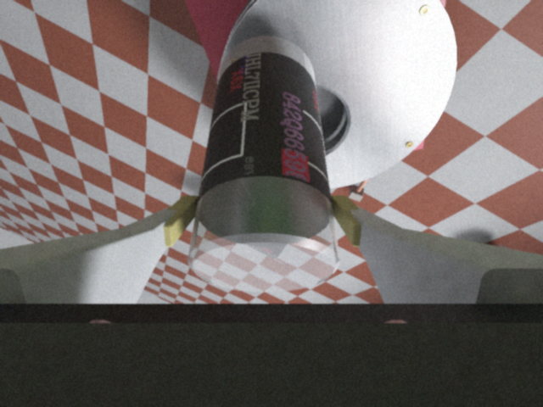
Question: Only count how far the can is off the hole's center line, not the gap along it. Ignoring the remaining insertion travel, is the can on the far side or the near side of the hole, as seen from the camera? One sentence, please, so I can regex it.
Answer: It is on the near side.

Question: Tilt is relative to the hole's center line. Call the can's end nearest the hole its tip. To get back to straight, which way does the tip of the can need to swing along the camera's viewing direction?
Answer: Away from the camera

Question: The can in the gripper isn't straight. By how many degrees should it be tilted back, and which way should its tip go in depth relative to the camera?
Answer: 10°, tip away from the camera

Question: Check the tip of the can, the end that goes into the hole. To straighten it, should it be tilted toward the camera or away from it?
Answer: Away from it

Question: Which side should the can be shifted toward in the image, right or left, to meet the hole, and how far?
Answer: Right, 24 mm

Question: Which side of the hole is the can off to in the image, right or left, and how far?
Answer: Left, 24 mm

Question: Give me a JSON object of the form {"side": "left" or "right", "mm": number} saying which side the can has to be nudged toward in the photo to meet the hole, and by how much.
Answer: {"side": "right", "mm": 24}
